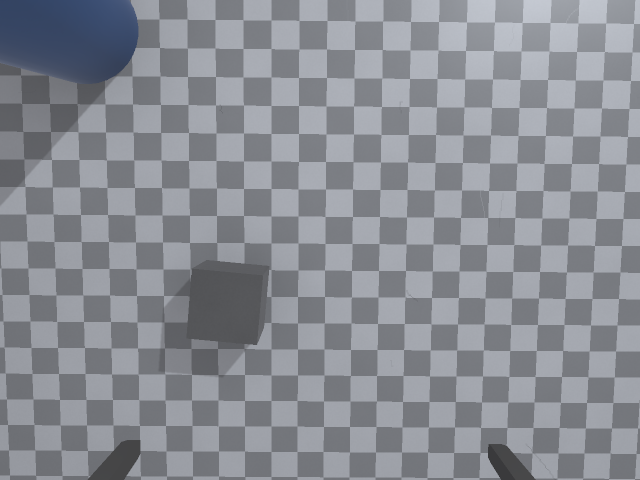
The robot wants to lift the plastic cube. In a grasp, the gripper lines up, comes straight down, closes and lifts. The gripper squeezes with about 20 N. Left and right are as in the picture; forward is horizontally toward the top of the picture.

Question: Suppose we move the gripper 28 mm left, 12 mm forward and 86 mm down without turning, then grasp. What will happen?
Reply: It's held firmly, and lifts cleanly.
